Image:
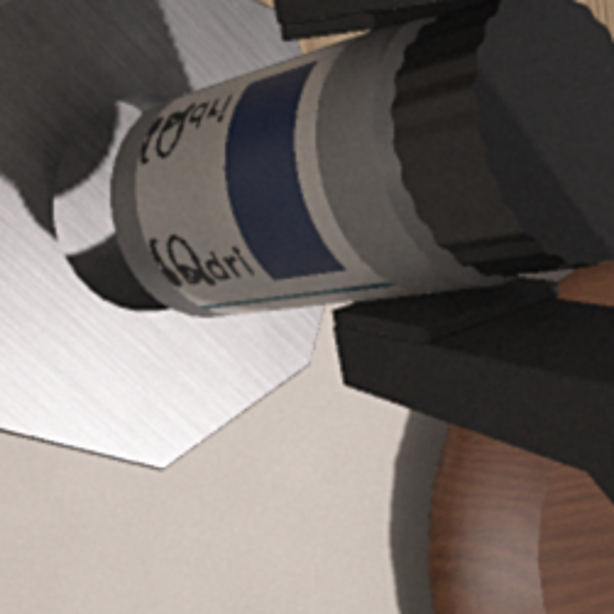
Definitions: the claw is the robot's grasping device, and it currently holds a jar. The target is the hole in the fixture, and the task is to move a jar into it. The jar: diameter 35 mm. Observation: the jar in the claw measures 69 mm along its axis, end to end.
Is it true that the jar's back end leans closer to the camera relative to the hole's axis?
No
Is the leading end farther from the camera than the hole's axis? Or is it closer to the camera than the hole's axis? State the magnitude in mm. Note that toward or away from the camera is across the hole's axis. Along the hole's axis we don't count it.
0 mm
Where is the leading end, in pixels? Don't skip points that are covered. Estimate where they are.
(192, 208)
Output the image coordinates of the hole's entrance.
(152, 203)
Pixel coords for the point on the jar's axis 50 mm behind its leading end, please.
(438, 152)
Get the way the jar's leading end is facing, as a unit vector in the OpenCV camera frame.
[-0.59, 0.18, 0.79]
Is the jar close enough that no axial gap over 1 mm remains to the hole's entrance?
No
